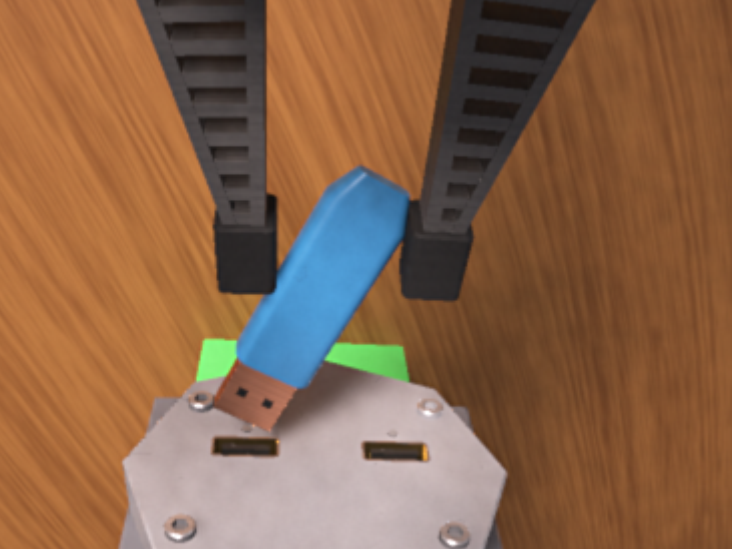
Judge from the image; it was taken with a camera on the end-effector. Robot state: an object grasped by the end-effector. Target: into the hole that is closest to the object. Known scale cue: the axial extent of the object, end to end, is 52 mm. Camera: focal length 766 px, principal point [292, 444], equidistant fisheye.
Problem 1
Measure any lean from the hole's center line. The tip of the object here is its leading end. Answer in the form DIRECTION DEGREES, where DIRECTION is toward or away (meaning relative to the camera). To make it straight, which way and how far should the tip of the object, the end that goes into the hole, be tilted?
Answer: away 3

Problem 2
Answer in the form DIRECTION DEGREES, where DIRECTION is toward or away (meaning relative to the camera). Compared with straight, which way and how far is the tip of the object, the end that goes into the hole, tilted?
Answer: toward 3

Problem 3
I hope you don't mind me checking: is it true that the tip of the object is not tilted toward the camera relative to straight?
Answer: No

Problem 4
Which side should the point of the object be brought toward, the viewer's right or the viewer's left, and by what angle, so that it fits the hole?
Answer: The viewer's right, 27°
